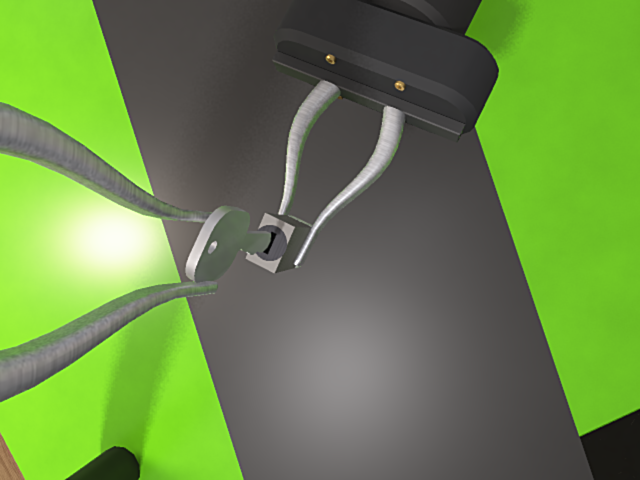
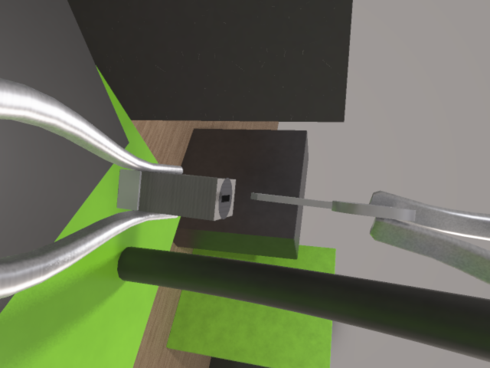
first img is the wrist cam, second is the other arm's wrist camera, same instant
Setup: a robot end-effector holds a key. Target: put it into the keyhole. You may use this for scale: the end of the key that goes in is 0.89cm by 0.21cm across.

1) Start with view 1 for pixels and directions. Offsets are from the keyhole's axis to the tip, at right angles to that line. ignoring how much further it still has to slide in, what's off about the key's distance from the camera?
it's too close

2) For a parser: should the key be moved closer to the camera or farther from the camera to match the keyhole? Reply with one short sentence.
It should be moved farther from the camera.

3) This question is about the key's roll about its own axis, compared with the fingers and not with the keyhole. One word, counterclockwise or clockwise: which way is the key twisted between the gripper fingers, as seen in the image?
clockwise

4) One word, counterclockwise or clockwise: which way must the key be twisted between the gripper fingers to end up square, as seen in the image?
counterclockwise

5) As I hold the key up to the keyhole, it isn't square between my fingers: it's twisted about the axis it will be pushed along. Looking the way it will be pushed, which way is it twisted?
Clockwise
